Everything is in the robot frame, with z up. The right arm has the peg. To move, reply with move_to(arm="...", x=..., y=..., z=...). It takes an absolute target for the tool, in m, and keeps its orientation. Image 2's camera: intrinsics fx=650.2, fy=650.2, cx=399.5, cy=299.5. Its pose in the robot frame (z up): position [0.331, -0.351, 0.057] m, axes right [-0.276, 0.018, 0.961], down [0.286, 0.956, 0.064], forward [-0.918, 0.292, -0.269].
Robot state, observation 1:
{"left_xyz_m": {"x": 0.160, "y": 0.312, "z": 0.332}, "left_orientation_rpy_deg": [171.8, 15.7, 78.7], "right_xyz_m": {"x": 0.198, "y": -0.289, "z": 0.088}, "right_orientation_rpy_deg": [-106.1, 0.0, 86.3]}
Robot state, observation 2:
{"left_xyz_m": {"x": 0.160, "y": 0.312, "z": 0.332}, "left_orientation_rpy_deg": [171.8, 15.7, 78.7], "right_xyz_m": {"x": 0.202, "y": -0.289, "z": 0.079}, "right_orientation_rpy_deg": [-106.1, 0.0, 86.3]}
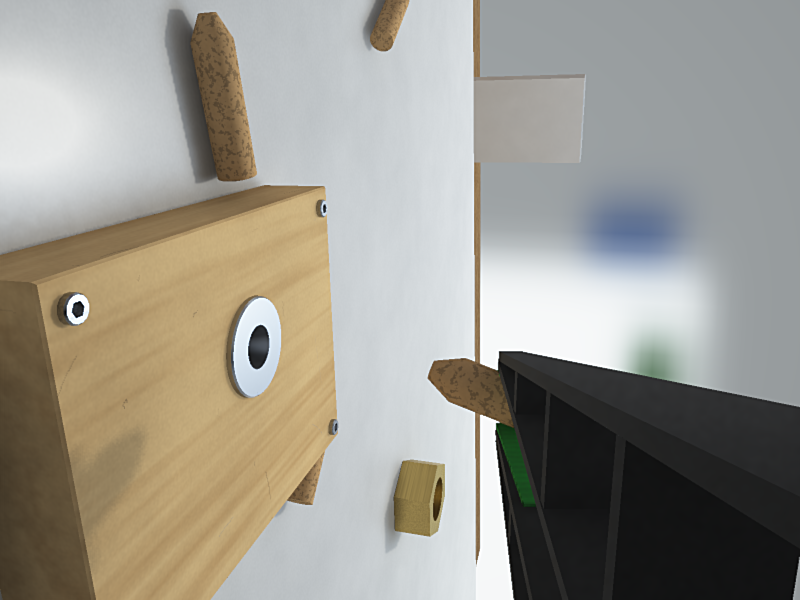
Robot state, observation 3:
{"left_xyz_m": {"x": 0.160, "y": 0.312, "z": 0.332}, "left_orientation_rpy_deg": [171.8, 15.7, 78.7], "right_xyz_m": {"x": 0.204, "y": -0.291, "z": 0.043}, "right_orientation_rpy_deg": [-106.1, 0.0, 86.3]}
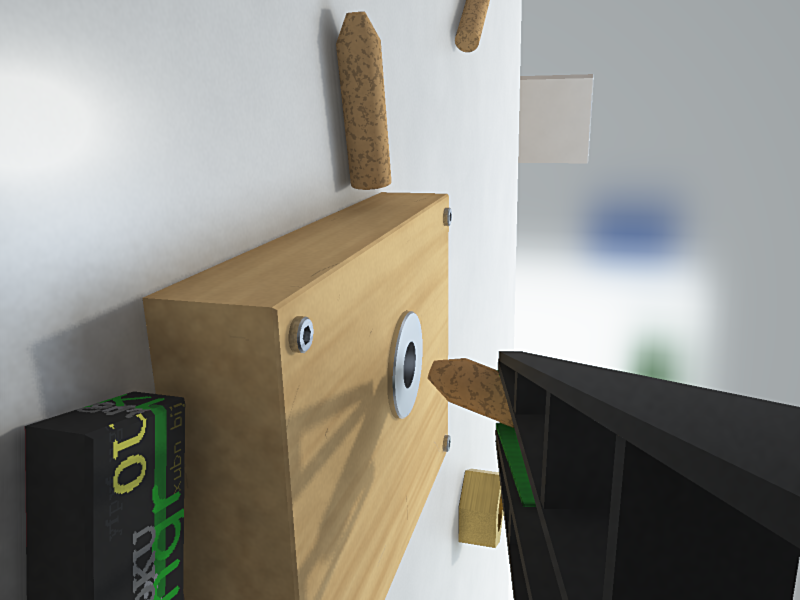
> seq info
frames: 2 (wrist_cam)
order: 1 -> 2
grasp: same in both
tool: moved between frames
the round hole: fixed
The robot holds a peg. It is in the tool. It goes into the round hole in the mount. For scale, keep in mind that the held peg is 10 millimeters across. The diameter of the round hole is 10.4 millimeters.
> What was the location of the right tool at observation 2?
{"x": 0.202, "y": -0.289, "z": 0.079}
